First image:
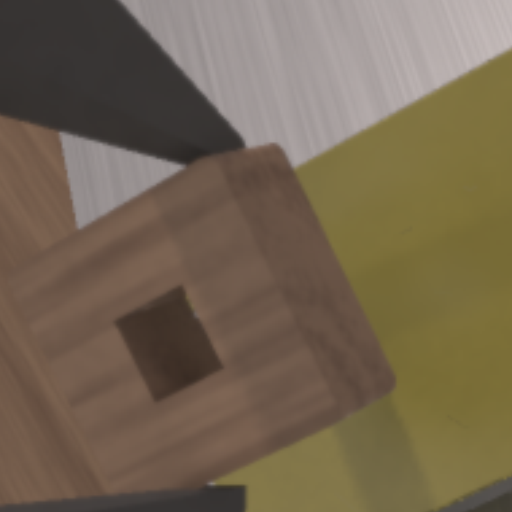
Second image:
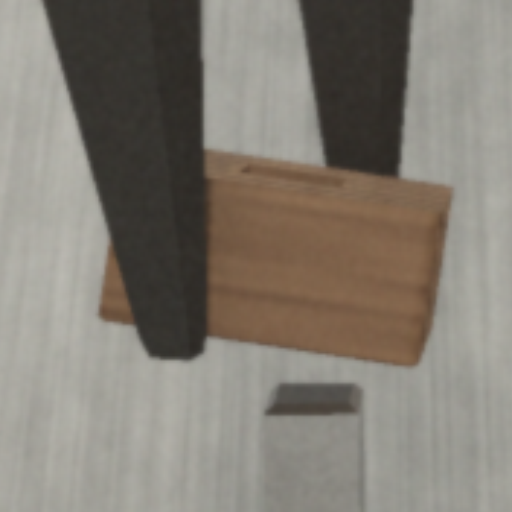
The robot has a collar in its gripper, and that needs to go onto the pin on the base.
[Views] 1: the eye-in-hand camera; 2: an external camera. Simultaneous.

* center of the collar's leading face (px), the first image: x=237, y=317
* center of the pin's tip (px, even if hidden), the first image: x=234, y=331
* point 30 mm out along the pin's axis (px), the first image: x=80, y=342
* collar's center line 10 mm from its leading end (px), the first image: x=182, y=338
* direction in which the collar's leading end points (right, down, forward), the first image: [0.36, -0.24, 0.90]
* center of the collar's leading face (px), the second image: x=271, y=324
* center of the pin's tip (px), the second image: x=314, y=393
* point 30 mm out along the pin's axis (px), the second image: x=308, y=34
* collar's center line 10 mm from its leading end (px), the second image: x=289, y=204
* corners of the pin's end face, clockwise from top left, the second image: x=279, y=383, x=353, y=382, x=349, y=402, x=273, y=403
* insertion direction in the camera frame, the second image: [0.00, 0.99, 0.13]
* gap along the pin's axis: 6 mm
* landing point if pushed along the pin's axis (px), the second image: x=273, y=393
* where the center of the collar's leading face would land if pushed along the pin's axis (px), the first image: x=261, y=316

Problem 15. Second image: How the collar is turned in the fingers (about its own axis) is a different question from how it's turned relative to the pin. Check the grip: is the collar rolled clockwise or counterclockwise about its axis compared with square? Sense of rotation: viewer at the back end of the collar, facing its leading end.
counterclockwise

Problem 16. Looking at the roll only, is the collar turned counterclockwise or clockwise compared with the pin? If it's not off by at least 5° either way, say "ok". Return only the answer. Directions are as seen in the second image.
ok

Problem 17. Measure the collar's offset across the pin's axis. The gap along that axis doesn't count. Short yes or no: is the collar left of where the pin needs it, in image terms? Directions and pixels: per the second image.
Yes

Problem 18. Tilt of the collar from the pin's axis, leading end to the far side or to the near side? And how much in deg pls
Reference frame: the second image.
near side, 6°

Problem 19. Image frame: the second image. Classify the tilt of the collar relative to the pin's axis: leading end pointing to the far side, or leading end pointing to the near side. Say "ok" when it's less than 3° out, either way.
near side

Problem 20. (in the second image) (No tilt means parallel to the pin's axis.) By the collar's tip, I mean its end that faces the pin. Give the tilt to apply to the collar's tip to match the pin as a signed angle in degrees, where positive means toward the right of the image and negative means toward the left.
+10°
